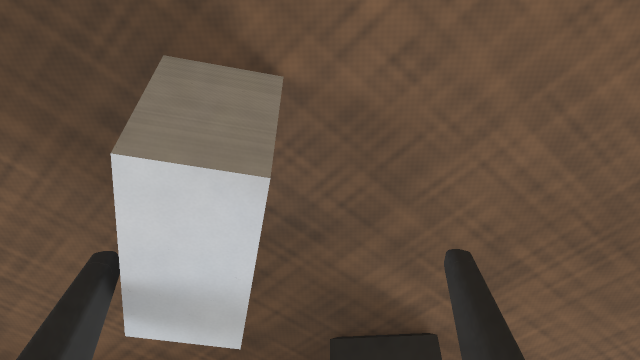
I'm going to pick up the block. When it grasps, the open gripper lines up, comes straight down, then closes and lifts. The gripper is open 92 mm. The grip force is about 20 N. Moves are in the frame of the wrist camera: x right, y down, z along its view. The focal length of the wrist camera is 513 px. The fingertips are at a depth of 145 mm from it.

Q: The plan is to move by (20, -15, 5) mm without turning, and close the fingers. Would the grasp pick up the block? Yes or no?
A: No

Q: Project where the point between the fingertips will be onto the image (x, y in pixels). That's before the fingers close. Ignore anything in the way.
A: (349, 205)

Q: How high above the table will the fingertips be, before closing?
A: 20 mm

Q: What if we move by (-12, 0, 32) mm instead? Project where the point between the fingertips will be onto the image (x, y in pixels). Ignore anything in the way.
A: (254, 244)

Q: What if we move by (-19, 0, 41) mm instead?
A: (237, 241)

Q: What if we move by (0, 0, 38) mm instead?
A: (289, 242)

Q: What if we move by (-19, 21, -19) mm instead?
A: (196, 357)

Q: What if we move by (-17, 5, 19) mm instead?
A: (232, 264)

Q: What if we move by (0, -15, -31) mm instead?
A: (271, 211)
